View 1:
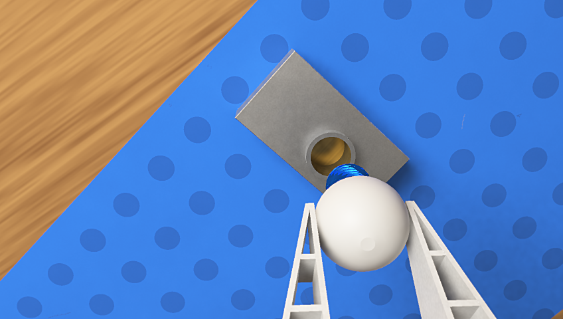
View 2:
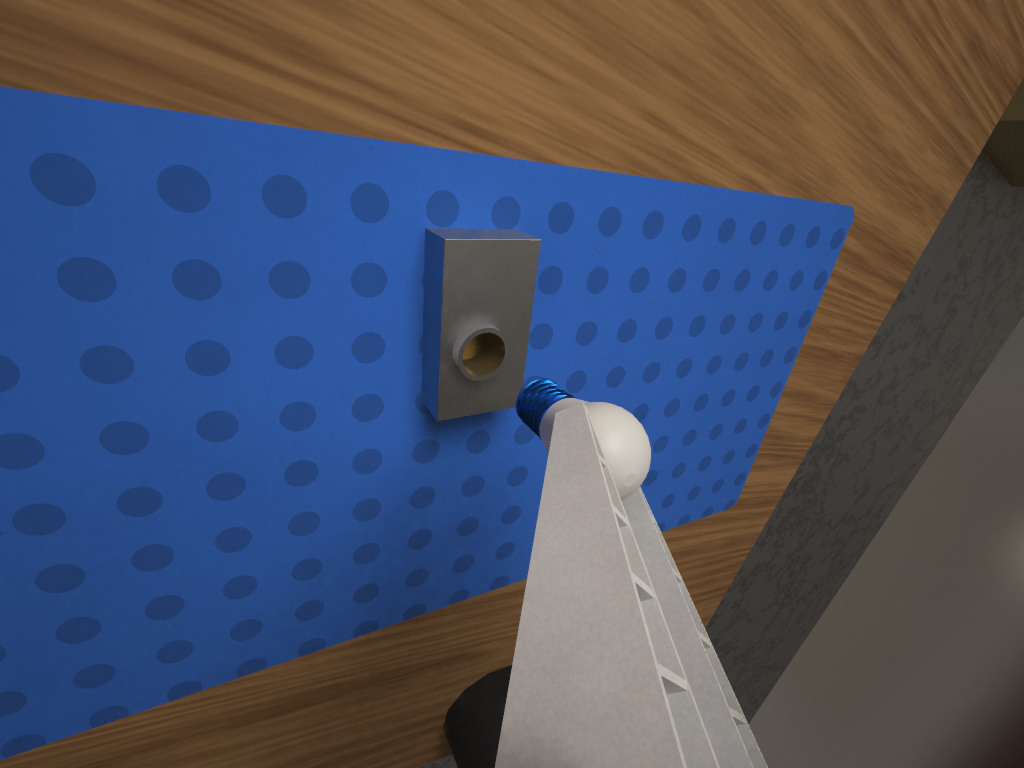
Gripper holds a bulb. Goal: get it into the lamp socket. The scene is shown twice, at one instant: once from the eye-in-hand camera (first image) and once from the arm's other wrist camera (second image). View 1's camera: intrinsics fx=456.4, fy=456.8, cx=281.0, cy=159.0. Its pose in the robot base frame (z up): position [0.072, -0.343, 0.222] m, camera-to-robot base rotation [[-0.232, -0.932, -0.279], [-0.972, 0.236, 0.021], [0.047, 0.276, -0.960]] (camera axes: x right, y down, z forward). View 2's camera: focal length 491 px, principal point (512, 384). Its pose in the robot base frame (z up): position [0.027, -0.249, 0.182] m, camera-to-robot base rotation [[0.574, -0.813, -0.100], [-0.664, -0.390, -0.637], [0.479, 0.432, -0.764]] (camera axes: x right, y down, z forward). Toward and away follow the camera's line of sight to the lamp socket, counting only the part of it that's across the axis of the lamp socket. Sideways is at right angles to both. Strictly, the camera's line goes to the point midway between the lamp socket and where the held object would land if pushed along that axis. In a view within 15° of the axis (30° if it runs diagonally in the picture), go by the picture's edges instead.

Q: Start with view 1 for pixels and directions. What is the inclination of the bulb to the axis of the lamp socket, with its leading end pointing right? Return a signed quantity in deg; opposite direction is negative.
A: +4
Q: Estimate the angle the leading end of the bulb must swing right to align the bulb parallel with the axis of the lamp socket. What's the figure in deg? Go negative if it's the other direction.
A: -4
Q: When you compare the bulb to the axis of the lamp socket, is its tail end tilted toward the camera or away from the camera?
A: Toward
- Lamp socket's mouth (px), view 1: (330, 156)
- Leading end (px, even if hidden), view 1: (348, 184)
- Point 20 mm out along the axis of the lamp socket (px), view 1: (338, 170)
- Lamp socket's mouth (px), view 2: (484, 354)
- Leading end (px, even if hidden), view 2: (536, 400)
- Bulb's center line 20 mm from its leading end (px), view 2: (569, 427)
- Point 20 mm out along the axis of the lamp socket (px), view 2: (508, 376)
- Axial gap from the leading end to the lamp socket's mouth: 38.8 mm
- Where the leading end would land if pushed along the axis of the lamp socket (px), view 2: (485, 355)
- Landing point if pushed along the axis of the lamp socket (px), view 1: (332, 156)
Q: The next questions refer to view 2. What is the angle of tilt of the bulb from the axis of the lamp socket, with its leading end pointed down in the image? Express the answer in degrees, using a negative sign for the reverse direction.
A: +1
